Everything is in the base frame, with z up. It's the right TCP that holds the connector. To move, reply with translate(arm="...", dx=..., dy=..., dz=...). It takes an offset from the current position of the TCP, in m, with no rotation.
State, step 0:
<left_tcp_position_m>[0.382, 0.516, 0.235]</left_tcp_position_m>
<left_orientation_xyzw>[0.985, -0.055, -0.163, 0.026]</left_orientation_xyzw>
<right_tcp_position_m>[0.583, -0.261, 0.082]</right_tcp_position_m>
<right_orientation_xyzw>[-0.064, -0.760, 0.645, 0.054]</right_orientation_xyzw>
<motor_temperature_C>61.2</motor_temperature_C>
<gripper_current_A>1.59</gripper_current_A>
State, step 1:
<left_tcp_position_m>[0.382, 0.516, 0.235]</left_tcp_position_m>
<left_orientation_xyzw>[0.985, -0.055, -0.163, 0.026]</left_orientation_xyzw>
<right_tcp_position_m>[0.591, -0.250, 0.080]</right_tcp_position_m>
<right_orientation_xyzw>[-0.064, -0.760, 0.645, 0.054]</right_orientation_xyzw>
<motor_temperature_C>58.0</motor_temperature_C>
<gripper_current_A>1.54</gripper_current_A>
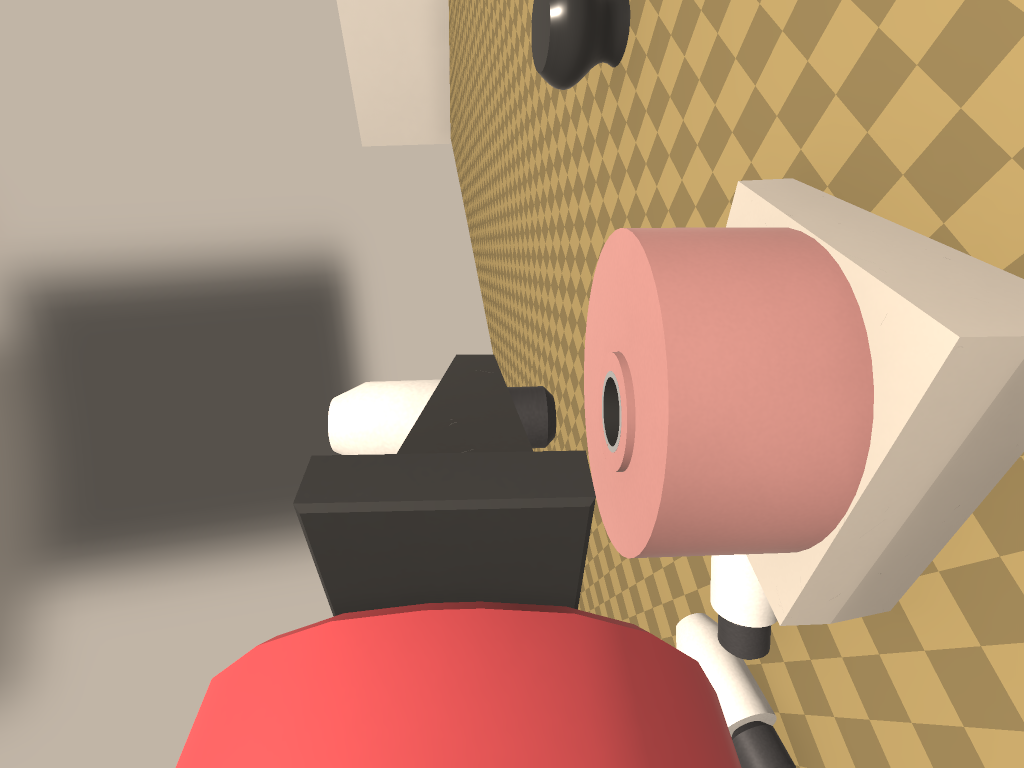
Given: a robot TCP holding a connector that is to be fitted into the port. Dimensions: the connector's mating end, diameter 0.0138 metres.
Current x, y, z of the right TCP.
[0.591, -0.250, 0.080]

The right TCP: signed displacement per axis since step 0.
[0.008, 0.011, -0.002]

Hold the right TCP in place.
translate(arm="right", dx=0.000, dy=0.000, dz=0.000)
